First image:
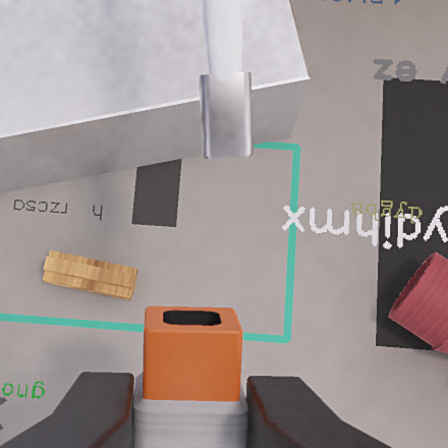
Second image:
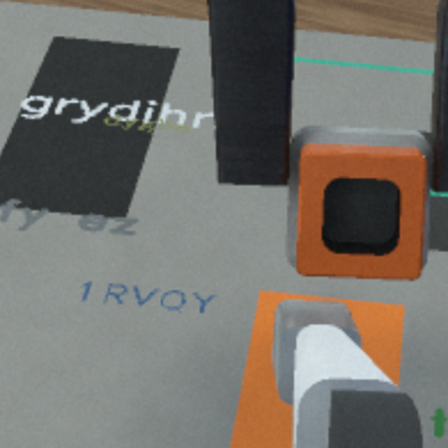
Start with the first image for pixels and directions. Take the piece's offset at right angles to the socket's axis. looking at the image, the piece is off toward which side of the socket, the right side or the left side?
the right side

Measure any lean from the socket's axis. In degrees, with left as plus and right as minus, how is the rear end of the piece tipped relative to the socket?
+4°

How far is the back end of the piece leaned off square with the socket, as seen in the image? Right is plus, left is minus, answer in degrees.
-4°

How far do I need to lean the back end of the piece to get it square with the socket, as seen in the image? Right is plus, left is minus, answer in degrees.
4°

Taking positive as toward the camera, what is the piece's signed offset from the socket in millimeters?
-11.0 mm

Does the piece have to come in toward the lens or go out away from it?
in

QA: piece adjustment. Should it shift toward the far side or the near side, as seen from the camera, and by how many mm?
Near side, 11.0 mm

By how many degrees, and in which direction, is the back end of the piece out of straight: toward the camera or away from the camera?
2°, away from the camera
